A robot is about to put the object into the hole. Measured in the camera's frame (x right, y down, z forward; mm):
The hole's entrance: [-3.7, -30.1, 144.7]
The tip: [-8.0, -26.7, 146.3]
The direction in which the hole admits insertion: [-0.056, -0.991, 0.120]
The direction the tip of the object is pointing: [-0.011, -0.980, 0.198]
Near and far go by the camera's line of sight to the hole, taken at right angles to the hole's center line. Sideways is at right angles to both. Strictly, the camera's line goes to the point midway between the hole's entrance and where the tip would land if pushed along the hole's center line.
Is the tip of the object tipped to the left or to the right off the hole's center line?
right
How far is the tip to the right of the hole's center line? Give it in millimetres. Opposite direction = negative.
-4
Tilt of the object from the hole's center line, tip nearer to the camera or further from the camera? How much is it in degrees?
4.5 degrees further
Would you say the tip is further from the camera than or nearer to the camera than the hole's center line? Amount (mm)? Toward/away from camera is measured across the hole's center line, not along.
2 mm further
